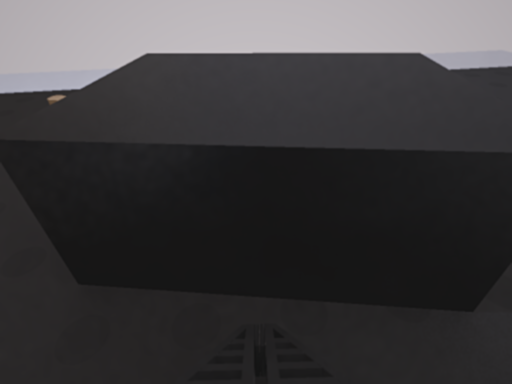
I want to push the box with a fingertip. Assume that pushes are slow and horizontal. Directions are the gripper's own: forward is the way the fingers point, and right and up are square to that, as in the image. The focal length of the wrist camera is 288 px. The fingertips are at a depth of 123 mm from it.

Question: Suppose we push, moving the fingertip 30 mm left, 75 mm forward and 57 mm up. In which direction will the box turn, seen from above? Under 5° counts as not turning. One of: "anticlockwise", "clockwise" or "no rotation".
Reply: clockwise

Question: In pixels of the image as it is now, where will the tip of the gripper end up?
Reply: (212, 201)

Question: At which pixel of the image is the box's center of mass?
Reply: (272, 152)

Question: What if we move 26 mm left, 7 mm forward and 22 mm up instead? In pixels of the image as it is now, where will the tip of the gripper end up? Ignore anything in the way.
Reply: (201, 282)

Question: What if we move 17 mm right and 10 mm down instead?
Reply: (300, 360)
